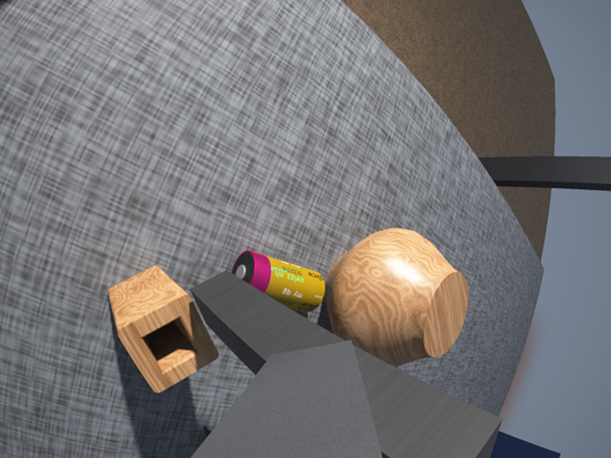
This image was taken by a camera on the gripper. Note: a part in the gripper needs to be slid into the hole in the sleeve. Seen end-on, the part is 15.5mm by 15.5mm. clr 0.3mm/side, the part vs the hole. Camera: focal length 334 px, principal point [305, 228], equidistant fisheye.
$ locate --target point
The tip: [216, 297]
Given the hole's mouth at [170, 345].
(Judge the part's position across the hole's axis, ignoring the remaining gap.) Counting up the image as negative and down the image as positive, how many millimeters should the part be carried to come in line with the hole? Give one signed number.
+17.3 mm
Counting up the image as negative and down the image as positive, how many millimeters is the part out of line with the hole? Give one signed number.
-17.3 mm
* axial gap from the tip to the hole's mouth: 3.0 mm
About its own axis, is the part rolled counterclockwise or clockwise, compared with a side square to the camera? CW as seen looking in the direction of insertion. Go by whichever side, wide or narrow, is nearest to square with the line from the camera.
clockwise
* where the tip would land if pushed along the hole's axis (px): [213, 295]
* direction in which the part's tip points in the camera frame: [-0.60, -0.15, 0.79]
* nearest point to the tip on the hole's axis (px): [173, 349]
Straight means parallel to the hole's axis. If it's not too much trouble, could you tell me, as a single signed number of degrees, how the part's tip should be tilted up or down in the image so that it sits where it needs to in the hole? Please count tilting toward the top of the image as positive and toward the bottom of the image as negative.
-3.8°
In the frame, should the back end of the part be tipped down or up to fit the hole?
up
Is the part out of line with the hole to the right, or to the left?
right
